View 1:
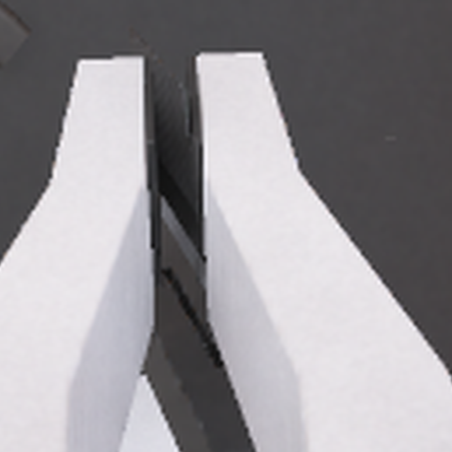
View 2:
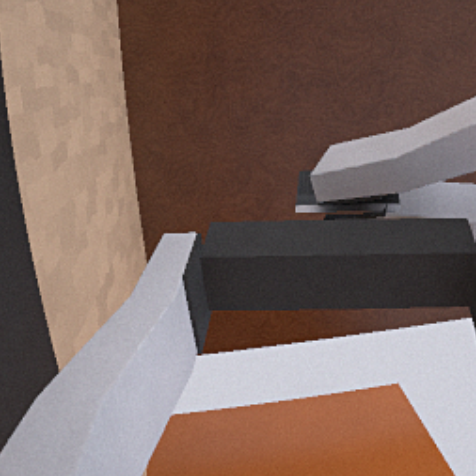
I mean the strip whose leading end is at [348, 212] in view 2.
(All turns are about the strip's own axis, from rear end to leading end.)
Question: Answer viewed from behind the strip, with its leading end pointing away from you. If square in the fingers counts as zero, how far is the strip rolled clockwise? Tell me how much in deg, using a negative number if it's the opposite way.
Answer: -13

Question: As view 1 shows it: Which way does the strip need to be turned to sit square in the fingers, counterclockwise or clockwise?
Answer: clockwise

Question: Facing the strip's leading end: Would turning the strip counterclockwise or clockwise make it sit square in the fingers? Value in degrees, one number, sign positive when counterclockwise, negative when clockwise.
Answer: 13

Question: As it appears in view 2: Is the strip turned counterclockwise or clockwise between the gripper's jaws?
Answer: clockwise
